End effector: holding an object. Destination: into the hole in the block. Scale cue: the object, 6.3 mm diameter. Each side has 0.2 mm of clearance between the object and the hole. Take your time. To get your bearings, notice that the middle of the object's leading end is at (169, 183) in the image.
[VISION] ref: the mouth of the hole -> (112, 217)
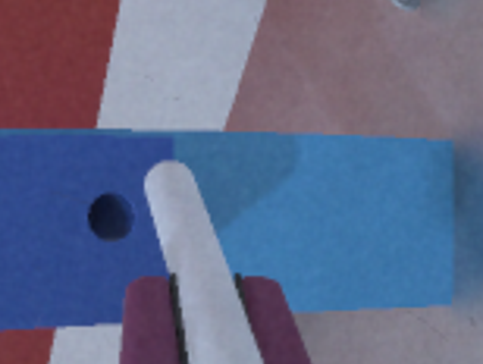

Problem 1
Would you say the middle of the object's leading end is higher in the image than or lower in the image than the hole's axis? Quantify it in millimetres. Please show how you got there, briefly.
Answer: Tip at (169, 183), hole at (112, 217)
Gap along the axis ≈ 14.8 mm
Pushed straight in, it lands at (127, 185)
Its miss has a component of 32.0 px toward the top of the picture
Scale that way ≈ 7.24 px/mm
Offset = 32.0 / 7.24 = 4.4 mm
Final answer: higher, 4.4 mm
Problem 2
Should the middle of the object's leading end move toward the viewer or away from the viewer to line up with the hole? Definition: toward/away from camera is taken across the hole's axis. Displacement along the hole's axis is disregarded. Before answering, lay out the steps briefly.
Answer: Tip at (169, 183), hole at (112, 217)
Gap along the axis ≈ 14.8 mm
Pushed straight in, it lands at (127, 185)
Its miss has a component of 15.8 px away from the viewer
Scale that way ≈ 6.8 px/mm
Offset = 15.8 / 6.8 = 2.3 mm
Final answer: toward
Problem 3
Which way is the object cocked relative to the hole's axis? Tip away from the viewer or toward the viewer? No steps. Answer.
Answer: away
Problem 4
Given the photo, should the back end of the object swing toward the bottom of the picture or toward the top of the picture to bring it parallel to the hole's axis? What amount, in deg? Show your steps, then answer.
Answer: Tip at (169, 183)
30 mm back along its center line: (213, 317)
If it were straight, that would be at (286, 180)
The difference has a component of 139.3 px toward the bottom of the picture
At about 10.09 px/mm, that's 139.3 / 10.09 = 13.8 mm
Its back end leans asin(13.8 / 30) = 27° that way, so its tip points toward the top of the picture
Final answer: up, 27 degrees
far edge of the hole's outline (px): (135, 217)
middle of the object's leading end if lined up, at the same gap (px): (152, 219)
